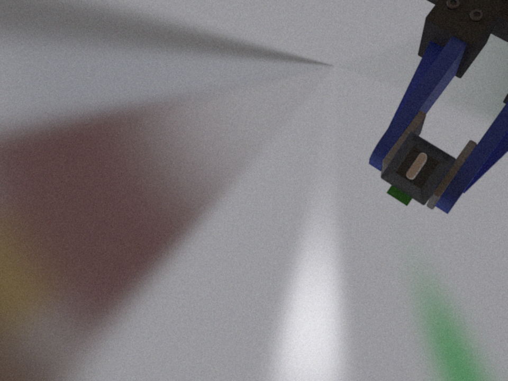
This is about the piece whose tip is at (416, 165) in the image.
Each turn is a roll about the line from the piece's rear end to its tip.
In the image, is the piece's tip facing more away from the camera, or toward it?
Toward
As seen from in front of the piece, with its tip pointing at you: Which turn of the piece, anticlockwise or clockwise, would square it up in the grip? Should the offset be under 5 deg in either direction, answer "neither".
neither
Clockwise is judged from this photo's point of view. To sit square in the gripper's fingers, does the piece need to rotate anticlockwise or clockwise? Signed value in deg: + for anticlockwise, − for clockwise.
0
